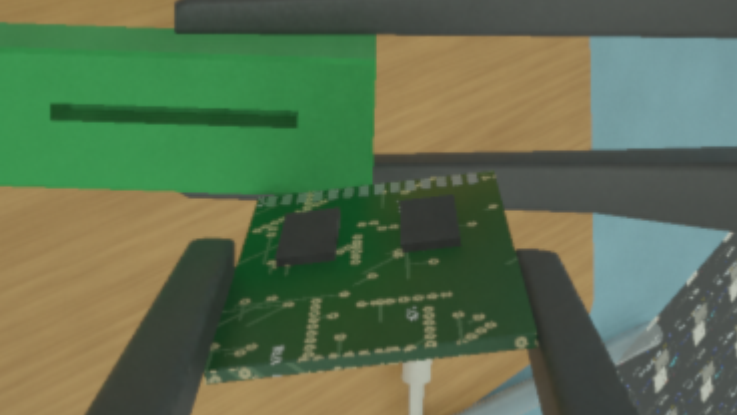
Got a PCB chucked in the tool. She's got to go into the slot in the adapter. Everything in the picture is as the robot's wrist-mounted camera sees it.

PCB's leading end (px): x=376, y=189
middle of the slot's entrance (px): x=174, y=115
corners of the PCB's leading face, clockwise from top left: x=258, y=197, x=493, y=169, x=495, y=181, x=259, y=208
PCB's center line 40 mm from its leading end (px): x=371, y=329
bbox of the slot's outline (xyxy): [49, 102, 297, 128]
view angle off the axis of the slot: 18°
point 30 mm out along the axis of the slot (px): x=125, y=194
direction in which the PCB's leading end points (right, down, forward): [0.00, -0.25, 0.97]

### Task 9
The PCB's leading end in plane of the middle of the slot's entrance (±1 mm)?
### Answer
yes
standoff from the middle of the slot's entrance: 0.4 mm
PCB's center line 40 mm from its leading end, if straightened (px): x=376, y=326
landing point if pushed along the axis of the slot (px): x=376, y=188

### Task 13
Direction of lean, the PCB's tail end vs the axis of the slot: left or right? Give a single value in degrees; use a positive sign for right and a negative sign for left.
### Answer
-1

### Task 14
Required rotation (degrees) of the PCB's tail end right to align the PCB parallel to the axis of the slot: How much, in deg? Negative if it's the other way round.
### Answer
1

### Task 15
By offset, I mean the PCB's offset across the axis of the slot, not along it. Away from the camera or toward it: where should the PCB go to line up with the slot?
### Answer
Toward it

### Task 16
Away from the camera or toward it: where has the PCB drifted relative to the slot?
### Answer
Away from it

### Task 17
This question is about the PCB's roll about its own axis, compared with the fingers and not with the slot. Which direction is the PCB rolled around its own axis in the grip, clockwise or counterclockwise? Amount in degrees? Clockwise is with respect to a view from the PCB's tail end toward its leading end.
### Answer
counterclockwise, 9°

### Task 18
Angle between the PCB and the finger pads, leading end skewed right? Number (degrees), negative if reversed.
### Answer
0

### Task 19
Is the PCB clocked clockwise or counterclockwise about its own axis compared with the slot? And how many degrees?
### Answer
counterclockwise, 9°
